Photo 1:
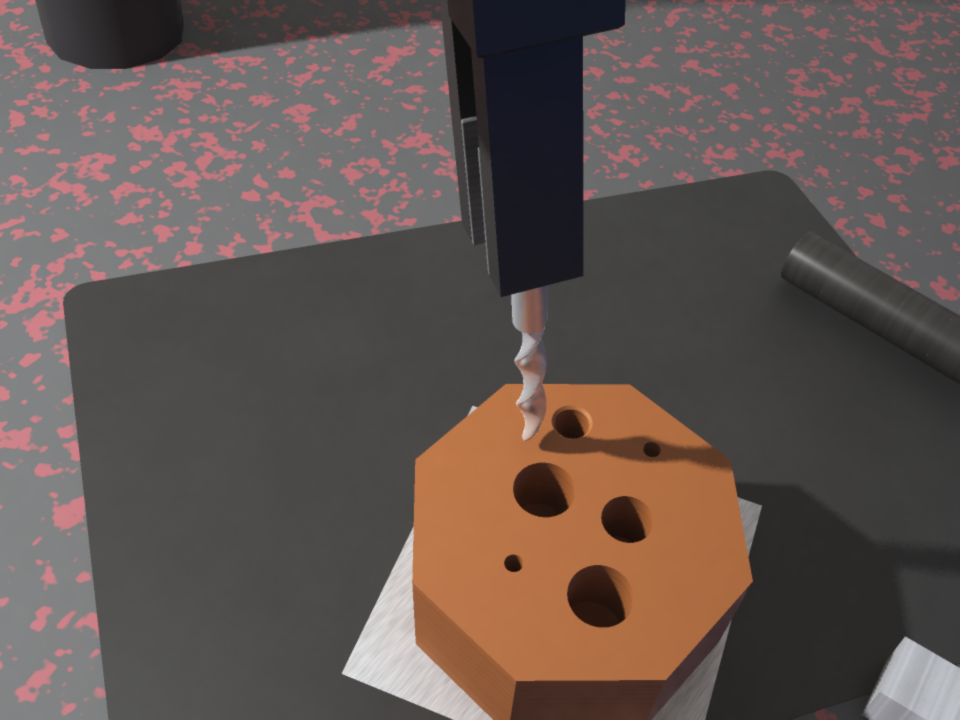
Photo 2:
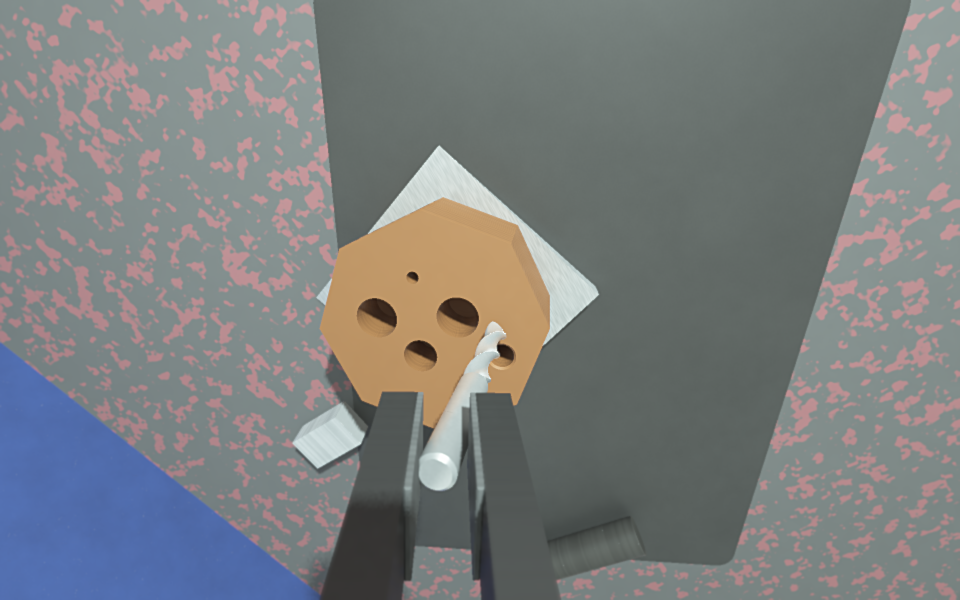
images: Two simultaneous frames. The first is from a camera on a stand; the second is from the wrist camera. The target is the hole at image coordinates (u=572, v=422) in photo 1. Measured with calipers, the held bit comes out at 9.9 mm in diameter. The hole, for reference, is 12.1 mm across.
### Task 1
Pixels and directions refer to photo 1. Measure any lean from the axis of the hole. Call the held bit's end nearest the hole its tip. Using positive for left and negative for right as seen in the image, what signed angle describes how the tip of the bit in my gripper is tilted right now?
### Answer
-4°
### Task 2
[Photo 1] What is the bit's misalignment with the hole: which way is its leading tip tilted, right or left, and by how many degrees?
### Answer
Right, 4 degrees
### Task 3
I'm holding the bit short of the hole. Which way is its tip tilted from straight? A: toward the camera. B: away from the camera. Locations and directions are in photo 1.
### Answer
B
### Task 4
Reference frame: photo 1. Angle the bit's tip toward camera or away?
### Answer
toward
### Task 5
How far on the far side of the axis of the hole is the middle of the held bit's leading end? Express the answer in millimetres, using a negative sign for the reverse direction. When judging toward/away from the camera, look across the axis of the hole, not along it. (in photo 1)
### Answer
-9.2
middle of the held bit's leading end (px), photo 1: (531, 429)
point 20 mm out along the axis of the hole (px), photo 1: (578, 388)
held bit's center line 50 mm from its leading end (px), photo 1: (530, 345)
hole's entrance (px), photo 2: (501, 356)
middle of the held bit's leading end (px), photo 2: (497, 330)
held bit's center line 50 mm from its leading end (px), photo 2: (479, 371)
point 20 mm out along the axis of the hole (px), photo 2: (497, 376)
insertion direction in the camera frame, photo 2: [0.14, -0.31, 0.94]
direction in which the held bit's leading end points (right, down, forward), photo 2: [0.17, -0.22, 0.96]
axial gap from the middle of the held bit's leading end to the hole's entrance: 5.8 mm
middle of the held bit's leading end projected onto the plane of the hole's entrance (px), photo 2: (498, 325)
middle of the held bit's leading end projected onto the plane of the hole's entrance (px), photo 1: (530, 438)
